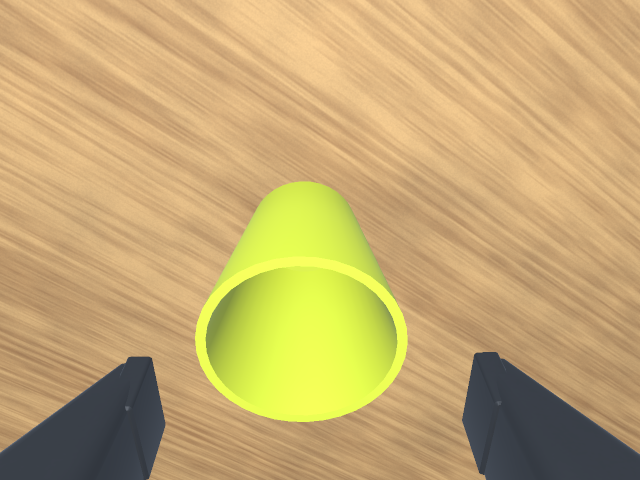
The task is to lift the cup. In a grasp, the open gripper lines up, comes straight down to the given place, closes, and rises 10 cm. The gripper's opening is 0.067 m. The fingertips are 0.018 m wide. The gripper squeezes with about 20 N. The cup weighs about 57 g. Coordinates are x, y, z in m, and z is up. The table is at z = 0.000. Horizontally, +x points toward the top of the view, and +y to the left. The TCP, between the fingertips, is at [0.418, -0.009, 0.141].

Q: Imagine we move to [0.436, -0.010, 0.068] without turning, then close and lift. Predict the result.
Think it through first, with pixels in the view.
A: Open fingertips: [209, 183] and [416, 181]
Their height above the table: 0.068 m
Way in: clear.
Between the pads: nothing. They close 0.008 m to the side of it.
Answer: The fingers miss it, and close on air.

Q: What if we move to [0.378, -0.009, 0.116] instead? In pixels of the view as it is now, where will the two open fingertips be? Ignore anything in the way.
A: [201, 426] and [426, 423]

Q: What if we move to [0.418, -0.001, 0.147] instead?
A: [112, 416] and [437, 411]
